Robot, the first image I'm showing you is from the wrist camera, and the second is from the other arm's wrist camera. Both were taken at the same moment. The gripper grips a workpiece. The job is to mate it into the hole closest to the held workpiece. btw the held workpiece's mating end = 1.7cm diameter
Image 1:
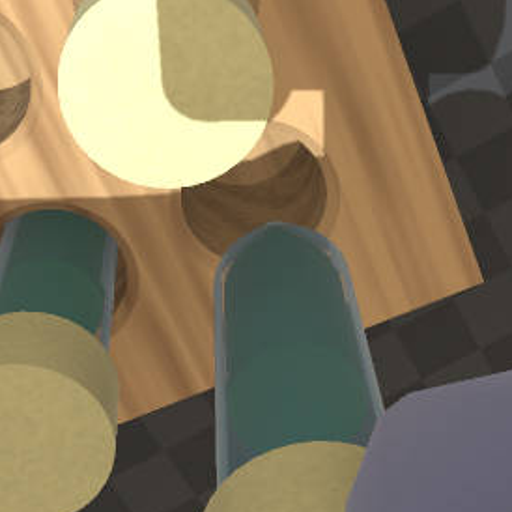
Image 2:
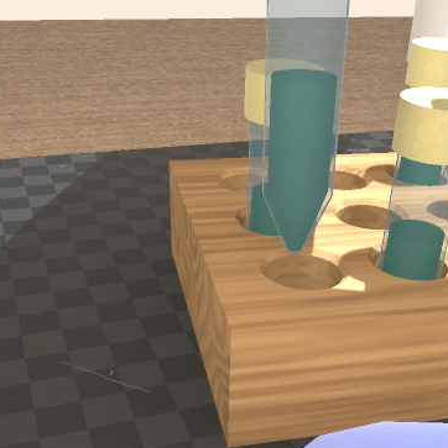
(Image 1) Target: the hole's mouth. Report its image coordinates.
(255,201)
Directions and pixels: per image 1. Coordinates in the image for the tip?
(275,235)
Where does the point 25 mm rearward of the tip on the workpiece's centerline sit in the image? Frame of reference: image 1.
(287,325)
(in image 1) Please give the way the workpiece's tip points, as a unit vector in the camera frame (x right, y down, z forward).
[-0.08, -0.43, 0.90]
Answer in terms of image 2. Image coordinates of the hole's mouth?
(304,266)
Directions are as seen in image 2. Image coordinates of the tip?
(294,251)
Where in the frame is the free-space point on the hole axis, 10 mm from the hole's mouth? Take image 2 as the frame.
(307,231)
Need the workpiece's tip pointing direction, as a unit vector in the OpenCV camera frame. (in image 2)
[-0.03, 0.83, 0.56]
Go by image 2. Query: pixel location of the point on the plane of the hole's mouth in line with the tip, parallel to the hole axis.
(292,269)
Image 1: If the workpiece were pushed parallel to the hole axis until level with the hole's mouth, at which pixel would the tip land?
(272,220)
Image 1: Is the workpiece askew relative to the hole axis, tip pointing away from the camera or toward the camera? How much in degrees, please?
1° toward
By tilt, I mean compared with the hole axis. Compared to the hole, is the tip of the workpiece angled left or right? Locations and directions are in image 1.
Right.
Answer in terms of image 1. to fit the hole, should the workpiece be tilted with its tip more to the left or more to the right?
left
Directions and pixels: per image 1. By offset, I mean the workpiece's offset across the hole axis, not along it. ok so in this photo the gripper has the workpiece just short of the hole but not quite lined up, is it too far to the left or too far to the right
too far to the right
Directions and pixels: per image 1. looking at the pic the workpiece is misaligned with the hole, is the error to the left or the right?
to the right
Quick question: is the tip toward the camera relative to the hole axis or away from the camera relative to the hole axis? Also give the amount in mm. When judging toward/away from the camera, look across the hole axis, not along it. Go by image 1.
3.3 mm away
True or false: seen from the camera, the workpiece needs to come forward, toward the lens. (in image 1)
True
